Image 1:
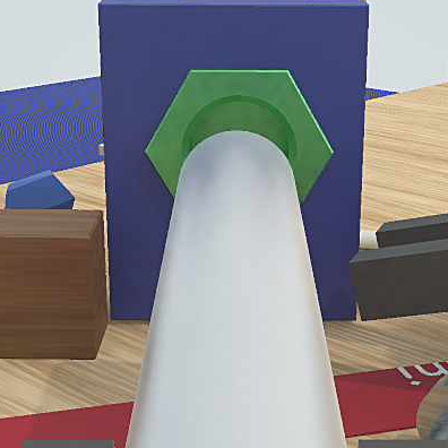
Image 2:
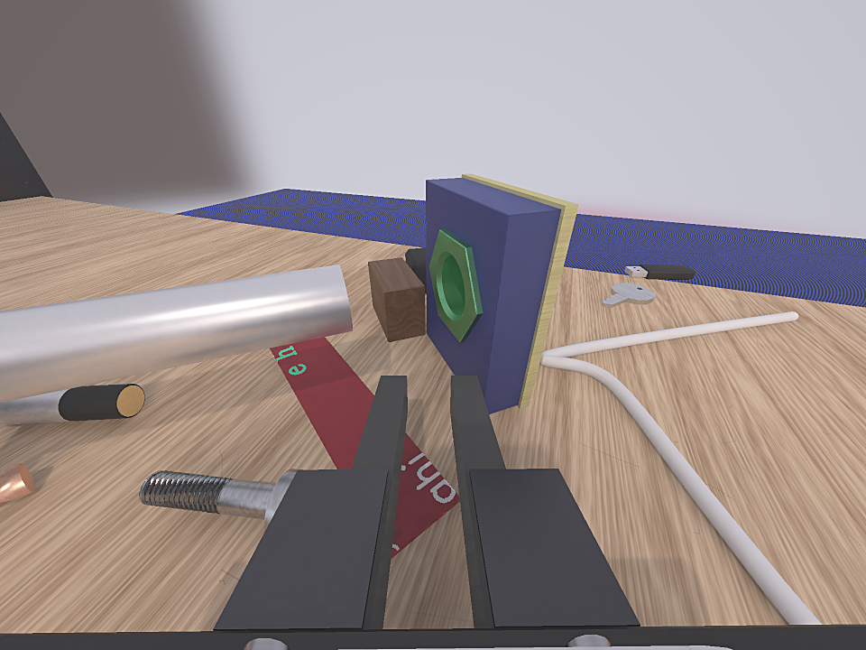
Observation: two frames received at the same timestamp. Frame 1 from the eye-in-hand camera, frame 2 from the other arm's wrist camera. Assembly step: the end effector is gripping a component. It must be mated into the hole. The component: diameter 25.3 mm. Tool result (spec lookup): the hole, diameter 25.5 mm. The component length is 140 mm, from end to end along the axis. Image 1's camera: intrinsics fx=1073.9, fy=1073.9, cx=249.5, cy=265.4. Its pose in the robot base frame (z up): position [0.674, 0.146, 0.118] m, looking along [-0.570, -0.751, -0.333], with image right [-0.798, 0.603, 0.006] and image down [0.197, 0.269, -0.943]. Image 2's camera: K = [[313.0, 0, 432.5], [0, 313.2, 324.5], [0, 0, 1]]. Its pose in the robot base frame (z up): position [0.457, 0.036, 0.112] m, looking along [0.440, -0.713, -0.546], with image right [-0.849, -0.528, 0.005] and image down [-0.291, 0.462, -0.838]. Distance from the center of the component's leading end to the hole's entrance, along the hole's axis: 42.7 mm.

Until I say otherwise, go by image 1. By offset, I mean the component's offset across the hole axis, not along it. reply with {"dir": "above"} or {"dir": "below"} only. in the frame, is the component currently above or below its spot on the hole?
{"dir": "above"}
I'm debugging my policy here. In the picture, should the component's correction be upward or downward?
Downward
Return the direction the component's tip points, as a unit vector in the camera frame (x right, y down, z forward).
[-0.01, -0.33, 0.94]
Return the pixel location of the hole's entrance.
(239, 152)
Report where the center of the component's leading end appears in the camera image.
(236, 187)
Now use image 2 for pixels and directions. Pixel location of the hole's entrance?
(449, 286)
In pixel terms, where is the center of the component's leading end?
(345, 298)
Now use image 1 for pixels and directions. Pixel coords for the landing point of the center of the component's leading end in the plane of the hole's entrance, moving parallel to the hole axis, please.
(236, 143)
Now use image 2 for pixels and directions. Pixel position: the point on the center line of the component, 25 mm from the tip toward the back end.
(273, 310)
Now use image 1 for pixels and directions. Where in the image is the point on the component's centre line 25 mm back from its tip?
(236, 222)
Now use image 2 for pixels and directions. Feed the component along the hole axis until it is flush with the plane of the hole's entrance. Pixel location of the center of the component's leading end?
(448, 281)
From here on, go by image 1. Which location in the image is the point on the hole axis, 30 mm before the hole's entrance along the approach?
(239, 183)
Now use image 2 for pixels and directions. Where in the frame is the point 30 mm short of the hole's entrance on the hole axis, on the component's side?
(379, 299)
